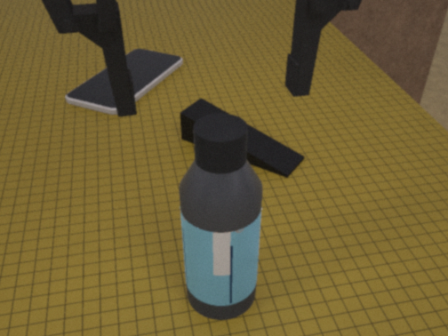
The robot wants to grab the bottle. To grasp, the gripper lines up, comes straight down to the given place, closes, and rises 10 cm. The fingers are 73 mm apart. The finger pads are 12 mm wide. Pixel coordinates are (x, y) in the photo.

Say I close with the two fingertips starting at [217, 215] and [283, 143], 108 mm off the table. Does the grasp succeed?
No
